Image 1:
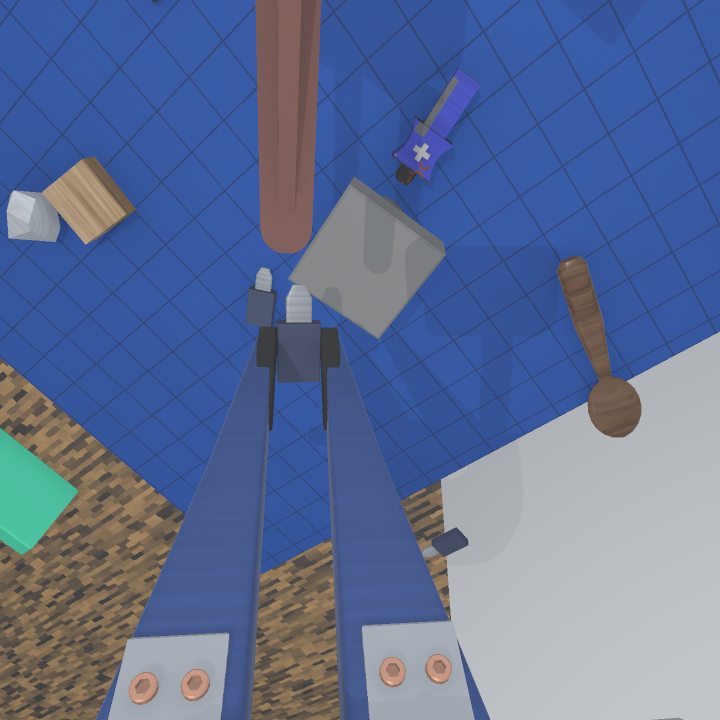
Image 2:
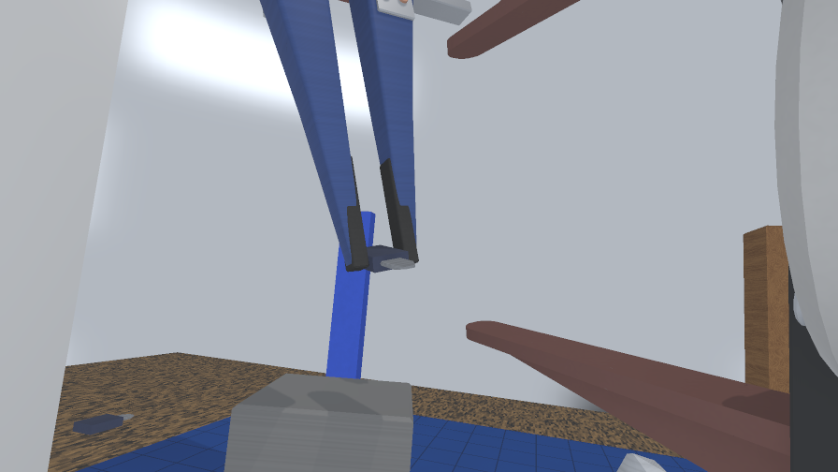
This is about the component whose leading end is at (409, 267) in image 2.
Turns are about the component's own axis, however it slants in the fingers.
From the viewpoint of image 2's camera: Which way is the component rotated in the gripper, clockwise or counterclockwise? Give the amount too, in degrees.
5° counterclockwise
